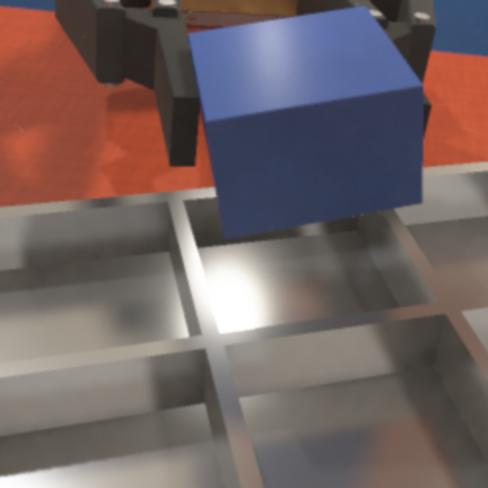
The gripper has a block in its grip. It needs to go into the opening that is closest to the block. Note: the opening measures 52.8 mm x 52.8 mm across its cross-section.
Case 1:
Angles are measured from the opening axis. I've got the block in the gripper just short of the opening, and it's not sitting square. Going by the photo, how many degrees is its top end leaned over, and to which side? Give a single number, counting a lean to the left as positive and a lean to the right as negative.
9°
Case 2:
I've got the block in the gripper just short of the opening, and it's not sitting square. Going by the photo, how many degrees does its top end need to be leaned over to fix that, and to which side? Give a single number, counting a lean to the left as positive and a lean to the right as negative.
-9°
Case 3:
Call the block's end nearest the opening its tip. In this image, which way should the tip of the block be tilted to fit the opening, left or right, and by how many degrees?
Left, 9 degrees
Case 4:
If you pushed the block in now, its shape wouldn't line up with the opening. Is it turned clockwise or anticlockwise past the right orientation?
It's turned clockwise past it.
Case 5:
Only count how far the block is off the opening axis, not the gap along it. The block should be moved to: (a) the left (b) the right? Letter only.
b
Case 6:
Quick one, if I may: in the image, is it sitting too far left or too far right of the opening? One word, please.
left
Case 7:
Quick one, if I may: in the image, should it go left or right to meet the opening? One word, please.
right
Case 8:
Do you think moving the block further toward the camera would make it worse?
No
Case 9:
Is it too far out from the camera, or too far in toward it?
Too far out from the camera, 7.8 mm.
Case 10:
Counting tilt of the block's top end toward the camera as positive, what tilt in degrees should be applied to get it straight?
-2°
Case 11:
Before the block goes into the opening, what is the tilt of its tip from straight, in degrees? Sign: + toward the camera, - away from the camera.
-2°
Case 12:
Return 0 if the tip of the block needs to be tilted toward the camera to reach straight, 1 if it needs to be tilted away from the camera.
0
